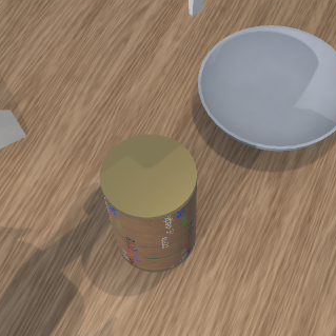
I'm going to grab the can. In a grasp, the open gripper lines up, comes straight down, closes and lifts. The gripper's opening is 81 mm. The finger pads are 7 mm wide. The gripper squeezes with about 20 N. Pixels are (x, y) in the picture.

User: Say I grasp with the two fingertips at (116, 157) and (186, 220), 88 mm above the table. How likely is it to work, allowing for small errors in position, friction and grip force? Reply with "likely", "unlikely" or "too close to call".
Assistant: likely
